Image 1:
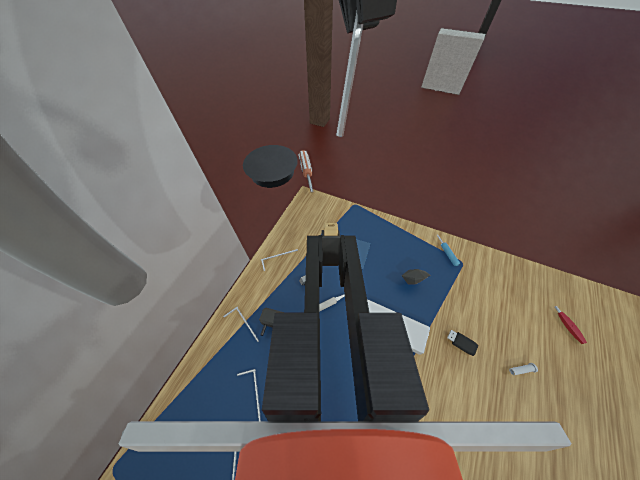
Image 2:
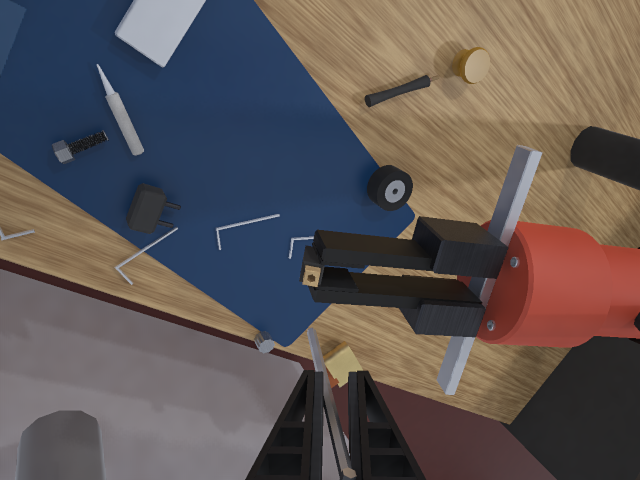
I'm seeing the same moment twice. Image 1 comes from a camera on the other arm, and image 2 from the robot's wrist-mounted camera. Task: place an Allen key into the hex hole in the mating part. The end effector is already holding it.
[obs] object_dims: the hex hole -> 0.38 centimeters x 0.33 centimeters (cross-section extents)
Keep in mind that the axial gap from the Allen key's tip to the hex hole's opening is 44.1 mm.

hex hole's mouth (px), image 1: [331, 225]
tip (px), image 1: [339, 136]
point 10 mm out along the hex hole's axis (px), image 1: [331, 207]
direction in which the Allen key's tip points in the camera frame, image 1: [-0.12, 0.78, 0.62]
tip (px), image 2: [311, 331]
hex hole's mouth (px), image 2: [311, 278]
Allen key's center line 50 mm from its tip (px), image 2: [334, 426]
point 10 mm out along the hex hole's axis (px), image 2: [309, 289]
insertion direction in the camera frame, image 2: [0.03, -0.36, 0.93]
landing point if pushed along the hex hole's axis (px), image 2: [316, 274]
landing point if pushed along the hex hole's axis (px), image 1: [335, 226]
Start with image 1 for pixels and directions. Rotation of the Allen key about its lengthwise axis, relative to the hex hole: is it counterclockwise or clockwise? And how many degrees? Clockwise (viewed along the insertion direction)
Unclear from this view: probably between 10° clockwise and 26° counterclockwise. I'd look again from closer, or from another side.
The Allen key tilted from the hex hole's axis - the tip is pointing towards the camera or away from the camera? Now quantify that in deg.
away, 8°
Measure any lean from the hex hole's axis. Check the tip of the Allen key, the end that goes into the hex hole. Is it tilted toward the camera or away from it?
Away from it
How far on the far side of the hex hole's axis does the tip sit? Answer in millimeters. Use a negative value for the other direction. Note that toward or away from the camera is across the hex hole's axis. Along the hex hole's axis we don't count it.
-1.6
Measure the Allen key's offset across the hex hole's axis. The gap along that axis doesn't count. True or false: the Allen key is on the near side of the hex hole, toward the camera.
True
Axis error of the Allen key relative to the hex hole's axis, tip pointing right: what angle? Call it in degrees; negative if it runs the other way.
-7
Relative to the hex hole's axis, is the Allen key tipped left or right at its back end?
right
